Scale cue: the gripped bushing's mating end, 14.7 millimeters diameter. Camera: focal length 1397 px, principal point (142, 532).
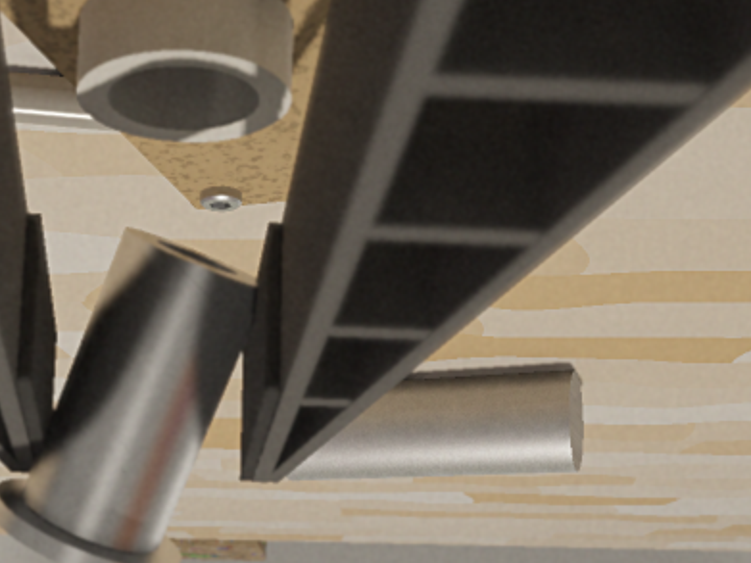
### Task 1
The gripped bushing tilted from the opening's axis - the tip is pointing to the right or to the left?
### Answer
Right

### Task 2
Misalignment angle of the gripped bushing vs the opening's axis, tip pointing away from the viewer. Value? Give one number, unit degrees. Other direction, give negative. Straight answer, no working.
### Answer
-23

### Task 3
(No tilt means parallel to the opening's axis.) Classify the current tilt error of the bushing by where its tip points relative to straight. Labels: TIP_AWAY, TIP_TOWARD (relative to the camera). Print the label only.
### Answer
TIP_TOWARD

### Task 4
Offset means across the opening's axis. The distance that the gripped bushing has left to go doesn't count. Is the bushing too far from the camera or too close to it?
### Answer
Too close to the camera, by 3 mm.

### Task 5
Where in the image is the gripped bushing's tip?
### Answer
(197, 257)

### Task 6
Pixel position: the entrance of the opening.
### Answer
(183, 100)

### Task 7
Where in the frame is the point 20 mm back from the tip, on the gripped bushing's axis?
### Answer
(119, 448)

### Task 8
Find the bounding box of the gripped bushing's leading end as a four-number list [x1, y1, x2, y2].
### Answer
[125, 227, 268, 288]

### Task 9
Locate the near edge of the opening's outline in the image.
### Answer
(184, 66)

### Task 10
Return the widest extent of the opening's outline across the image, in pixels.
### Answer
152

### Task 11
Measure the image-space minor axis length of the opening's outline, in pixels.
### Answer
64

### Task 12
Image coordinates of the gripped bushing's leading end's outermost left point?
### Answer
(125, 227)

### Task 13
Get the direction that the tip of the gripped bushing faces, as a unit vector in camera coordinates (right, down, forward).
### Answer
[0.37, -0.89, -0.27]

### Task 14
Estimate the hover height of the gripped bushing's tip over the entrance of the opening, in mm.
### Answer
17

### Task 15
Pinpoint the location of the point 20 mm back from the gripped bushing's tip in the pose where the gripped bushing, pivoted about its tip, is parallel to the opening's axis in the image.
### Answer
(189, 466)

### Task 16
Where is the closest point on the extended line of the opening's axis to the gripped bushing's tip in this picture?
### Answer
(177, 267)

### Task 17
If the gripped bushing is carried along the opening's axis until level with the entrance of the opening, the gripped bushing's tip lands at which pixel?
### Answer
(203, 85)
